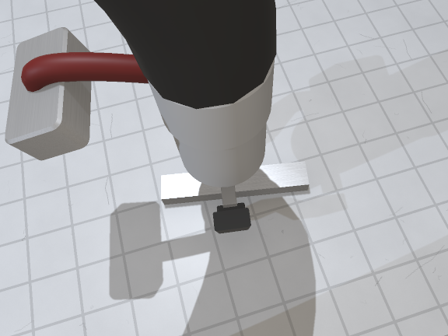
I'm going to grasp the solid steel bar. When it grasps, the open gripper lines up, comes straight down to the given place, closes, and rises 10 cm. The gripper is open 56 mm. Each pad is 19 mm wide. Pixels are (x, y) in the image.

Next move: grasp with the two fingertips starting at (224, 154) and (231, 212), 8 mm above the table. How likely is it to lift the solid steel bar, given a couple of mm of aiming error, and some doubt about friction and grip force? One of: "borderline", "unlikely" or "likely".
likely
